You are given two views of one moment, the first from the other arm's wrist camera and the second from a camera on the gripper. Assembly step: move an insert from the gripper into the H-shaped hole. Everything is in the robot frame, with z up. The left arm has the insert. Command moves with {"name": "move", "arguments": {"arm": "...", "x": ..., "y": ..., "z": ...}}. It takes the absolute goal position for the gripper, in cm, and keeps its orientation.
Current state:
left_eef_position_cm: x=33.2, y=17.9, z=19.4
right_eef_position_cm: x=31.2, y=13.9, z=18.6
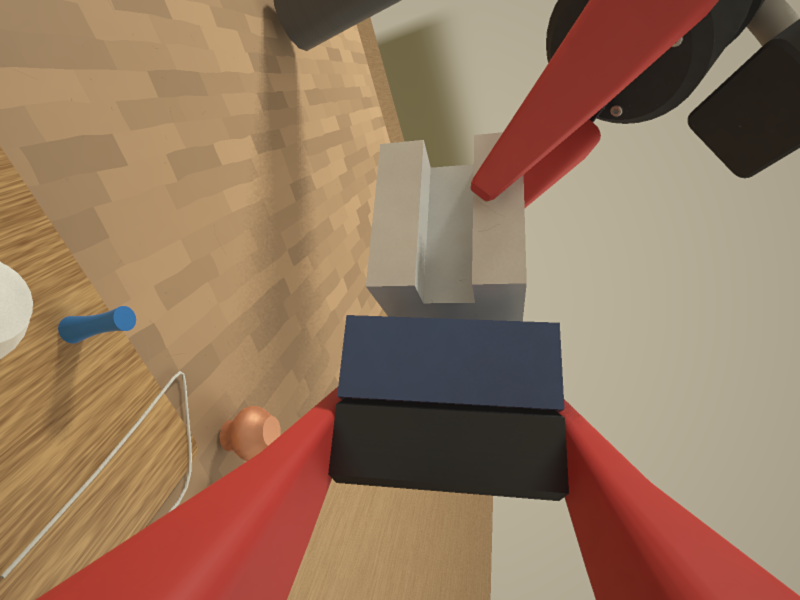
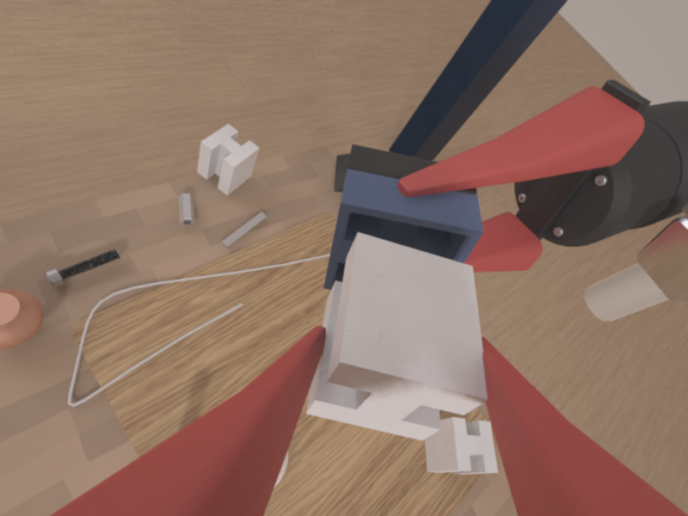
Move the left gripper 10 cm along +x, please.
{"name": "move", "arguments": {"arm": "left", "x": 43.2, "y": 17.9, "z": 19.4}}
